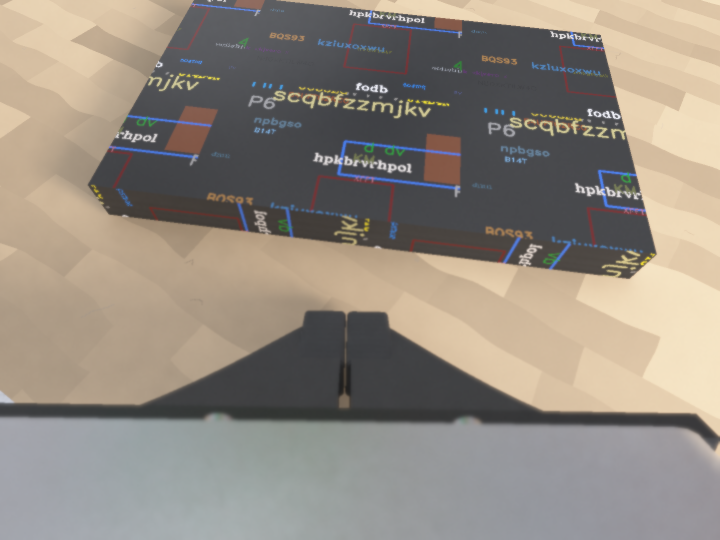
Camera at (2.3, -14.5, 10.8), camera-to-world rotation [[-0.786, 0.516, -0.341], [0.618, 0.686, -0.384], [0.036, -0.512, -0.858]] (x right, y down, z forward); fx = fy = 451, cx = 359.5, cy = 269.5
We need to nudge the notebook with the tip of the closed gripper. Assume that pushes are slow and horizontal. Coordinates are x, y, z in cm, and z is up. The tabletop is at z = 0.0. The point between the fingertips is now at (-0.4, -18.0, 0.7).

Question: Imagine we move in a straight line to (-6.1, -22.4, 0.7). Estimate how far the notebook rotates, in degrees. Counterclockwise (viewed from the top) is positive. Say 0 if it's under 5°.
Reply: 9

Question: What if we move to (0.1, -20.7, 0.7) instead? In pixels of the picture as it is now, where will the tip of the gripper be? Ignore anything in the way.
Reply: (267, 261)

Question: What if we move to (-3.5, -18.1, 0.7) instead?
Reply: (434, 259)
